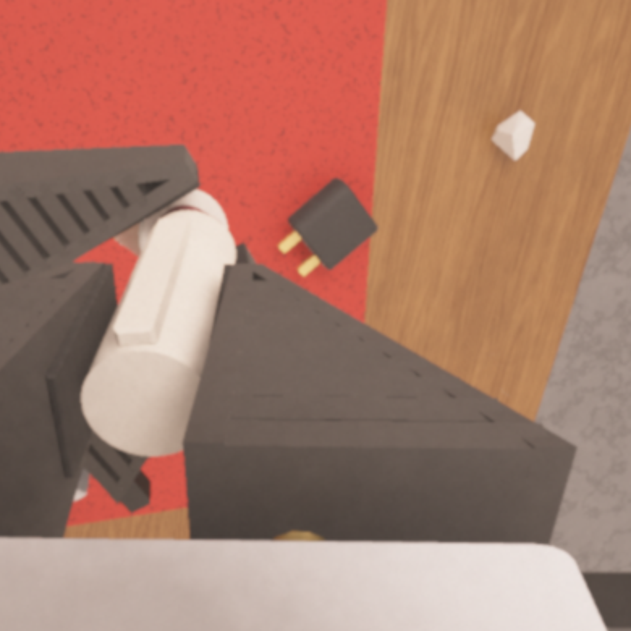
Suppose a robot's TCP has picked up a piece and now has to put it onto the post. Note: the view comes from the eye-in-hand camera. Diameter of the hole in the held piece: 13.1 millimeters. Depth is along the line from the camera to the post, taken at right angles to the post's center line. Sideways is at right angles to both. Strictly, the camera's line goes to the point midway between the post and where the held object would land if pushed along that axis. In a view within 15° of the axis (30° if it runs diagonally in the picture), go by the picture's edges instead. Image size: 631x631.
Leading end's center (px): (191, 252)
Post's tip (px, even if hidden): (212, 249)
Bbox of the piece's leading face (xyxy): [146, 210, 235, 291]
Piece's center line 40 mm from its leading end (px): (153, 384)
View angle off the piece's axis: 25 deg
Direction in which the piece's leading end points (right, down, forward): [0.01, -0.50, 0.86]
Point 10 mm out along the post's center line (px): (231, 260)
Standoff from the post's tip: 3 mm
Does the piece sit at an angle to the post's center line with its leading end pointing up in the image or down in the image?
Up
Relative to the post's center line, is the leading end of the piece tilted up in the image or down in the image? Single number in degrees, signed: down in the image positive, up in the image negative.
-24
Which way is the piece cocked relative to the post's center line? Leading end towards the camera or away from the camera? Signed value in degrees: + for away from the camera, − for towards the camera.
14
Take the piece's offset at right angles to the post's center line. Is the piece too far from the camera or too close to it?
Too close to the camera, by 5 mm.
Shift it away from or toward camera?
Away
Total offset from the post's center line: 5 mm
